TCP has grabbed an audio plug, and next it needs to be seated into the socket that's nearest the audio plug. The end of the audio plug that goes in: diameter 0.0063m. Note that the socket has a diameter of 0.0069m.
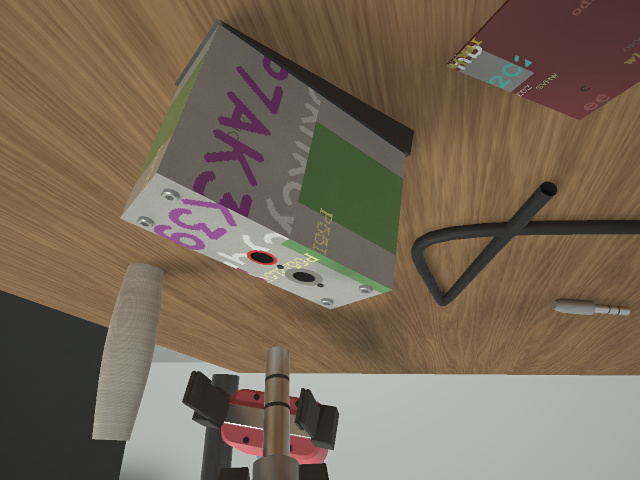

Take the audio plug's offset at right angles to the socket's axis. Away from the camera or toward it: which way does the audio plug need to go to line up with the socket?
toward
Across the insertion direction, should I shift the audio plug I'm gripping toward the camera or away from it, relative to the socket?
I should shift it toward the camera.
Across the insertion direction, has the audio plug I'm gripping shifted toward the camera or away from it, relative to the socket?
It has shifted away from the camera.
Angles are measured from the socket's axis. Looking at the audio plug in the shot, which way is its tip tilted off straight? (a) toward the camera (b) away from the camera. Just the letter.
b
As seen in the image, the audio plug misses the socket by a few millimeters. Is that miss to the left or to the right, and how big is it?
To the left, 3 mm
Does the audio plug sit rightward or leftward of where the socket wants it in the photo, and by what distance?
Leftward, 3 mm
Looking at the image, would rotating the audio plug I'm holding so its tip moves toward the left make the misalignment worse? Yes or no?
Yes
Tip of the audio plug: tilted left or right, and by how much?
Left by 10°
